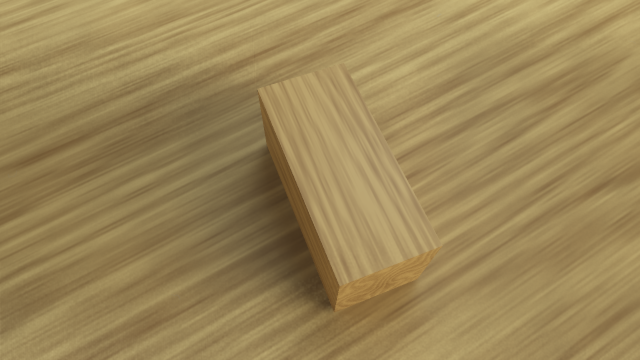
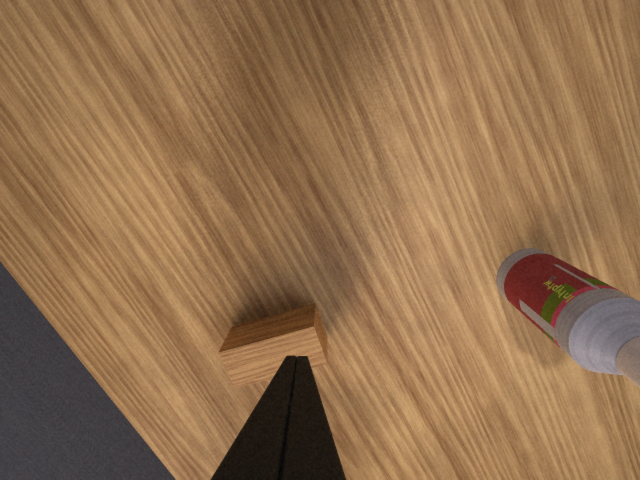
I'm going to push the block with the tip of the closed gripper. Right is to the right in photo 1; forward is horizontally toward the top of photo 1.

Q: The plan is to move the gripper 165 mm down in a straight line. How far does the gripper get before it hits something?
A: All the way
